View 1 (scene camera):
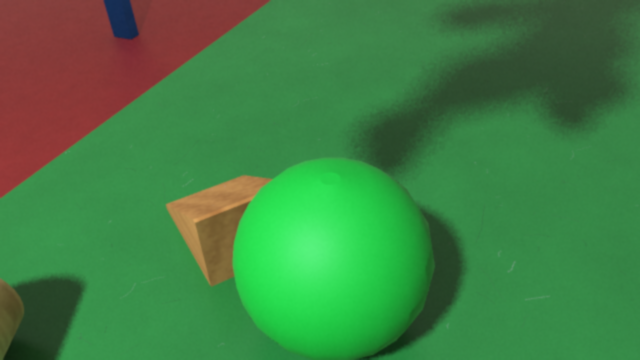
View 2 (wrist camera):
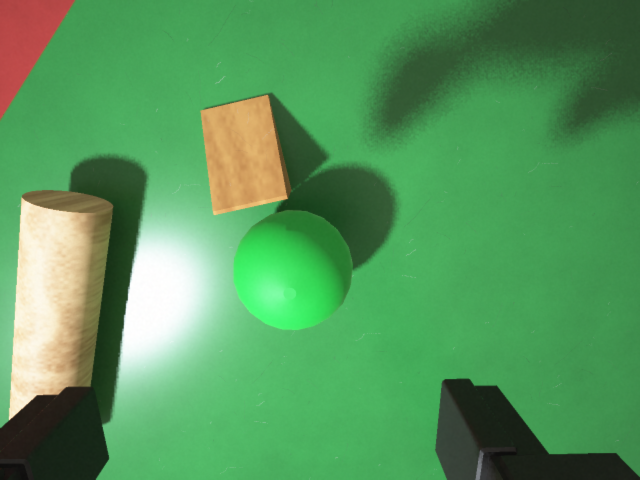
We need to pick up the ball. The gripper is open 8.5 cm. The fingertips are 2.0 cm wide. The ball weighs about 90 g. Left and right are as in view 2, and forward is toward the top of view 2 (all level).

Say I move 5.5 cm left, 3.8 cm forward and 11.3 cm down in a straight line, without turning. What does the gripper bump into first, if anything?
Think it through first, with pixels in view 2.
Path of the gripper's tip: (271, 419) to (191, 202)
Height above the table: 14.3 cm to 3.0 cm
After 9.6 cm, a finger hits the ball at (298, 256).
Answer: The ball
